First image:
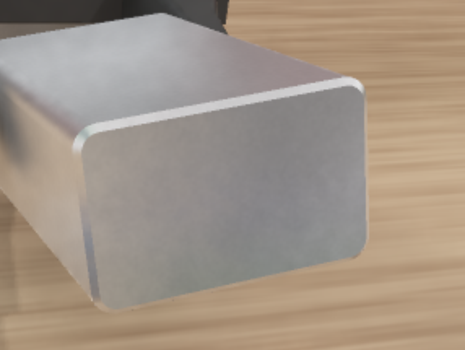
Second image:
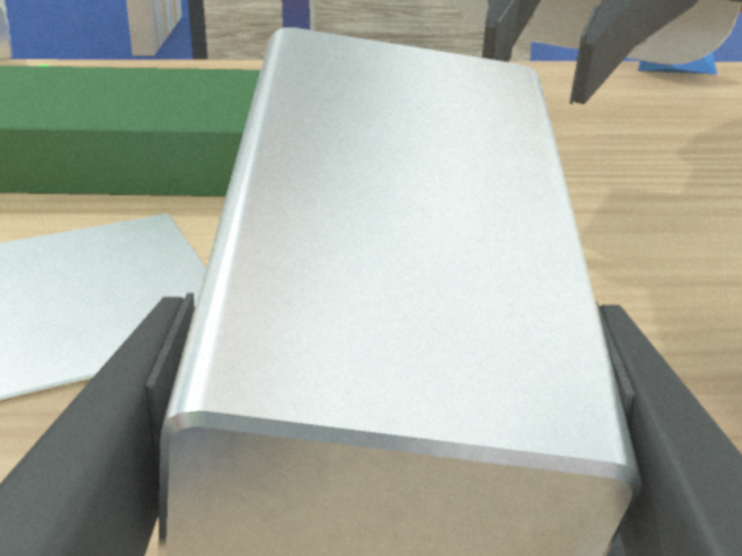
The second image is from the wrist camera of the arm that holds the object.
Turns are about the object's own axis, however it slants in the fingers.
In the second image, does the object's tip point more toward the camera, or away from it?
away
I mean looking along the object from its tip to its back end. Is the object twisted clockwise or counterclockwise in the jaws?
counterclockwise
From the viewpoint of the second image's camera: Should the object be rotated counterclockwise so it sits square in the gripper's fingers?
yes
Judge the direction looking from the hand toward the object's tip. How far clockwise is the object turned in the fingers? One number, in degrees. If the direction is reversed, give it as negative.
+9
